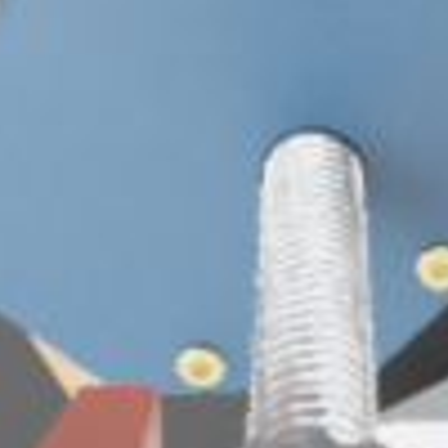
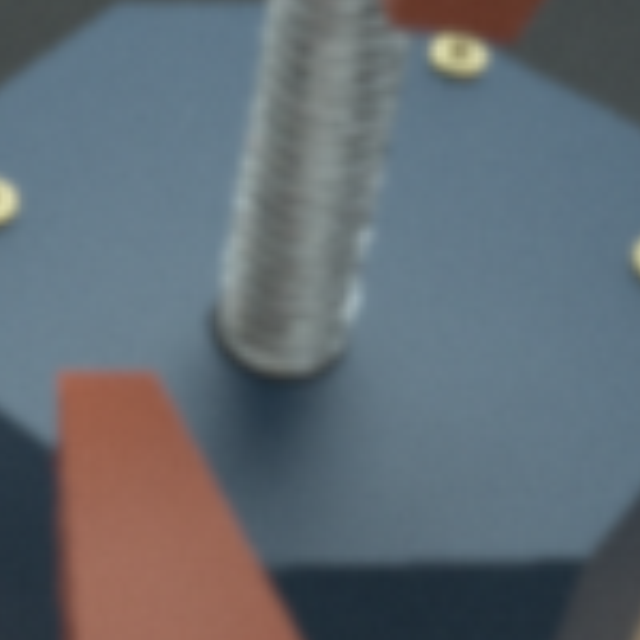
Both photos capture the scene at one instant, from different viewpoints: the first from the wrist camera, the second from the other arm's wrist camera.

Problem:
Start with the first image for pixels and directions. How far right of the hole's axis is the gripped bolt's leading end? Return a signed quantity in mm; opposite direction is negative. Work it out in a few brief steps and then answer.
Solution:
Tip at (313, 174), hole at (313, 175)
Gap along the axis ≈ 0.2 mm
Pushed straight in, it lands at (313, 173)
Its miss has a component of 0.7 px left
Scale that way ≈ 8.41 px/mm
Offset = 0.7 / 8.41 = 0.1 mm
Answer: -0.1

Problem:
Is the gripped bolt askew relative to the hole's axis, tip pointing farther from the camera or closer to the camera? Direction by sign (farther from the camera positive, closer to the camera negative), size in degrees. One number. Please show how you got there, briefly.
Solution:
If it were straight, the gripped bolt would be seen about 29° from end-on
It's seen about 29° from end-on
Its rear end leans 29 - 29 = 0°
Answer: 0

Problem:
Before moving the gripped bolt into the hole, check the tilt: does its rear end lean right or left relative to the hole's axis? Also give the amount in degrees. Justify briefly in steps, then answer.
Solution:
Tip at (313, 174)
30 mm back along its center line: (312, 315)
If it were straight, that would be at (312, 315)
The difference has a component of 0.5 px right
At about 9.77 px/mm, that's 0.5 / 9.77 = 0.1 mm
Its rear end leans asin(0.1 / 30) = 0° that way
Answer: 0°
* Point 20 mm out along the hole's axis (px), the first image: (313, 264)
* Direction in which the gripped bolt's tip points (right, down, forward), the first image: [0.00, -0.44, 0.90]
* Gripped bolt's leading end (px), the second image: (281, 328)
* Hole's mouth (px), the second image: (278, 330)
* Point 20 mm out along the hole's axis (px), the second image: (309, 169)
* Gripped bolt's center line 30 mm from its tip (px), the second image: (329, 79)
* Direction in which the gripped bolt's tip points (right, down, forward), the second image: [-0.05, 0.78, 0.62]
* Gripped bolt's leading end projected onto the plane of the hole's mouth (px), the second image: (280, 329)
